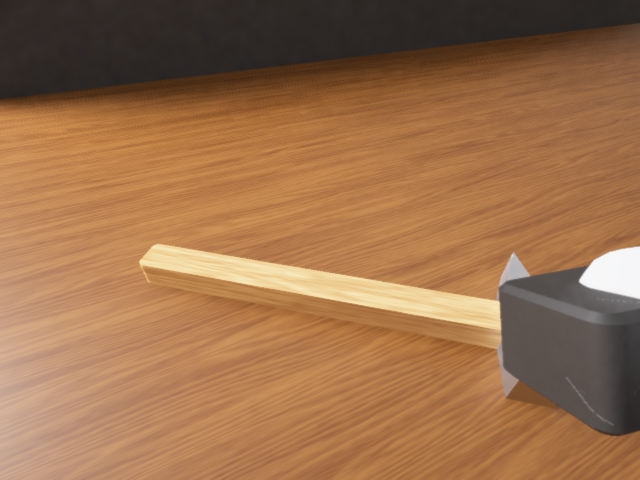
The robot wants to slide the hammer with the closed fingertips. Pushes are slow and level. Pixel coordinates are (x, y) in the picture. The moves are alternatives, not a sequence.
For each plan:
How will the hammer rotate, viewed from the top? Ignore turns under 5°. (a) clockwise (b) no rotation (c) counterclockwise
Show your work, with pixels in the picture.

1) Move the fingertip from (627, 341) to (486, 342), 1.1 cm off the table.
Center of mass: (490, 324)
Looking along the push, its line passes 1.2 cm left of the center of mass.
Pushing on the left turns it clockwise.
Answer: a

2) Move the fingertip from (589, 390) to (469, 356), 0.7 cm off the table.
Center of mass: (490, 324)
Looking along the push, its line passes 2.4 cm left of the center of mass.
Pushing on the left turns it clockwise.
Answer: a

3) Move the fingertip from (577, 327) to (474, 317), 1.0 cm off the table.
Center of mass: (490, 324)
Looking along the push, its line passes 0.7 cm right of the center of mass.
Pushing on the right turns it counterclockwise.
Answer: c

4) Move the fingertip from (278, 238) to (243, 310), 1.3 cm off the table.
Center of mass: (490, 324)
Looking along the push, its line passes 15.3 cm right of the center of mass.
Pushing on the right turns it counterclockwise.
Answer: c

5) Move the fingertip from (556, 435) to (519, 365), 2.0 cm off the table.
Center of mass: (490, 324)
The line of the push goes through the center of mass.
That leaves almost no lever to turn it.
Answer: b

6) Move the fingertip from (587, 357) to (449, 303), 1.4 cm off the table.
Center of mass: (490, 324)
Looking along the push, its line passes 0.3 cm right of the center of mass.
That leaves almost no lever to turn it.
Answer: b
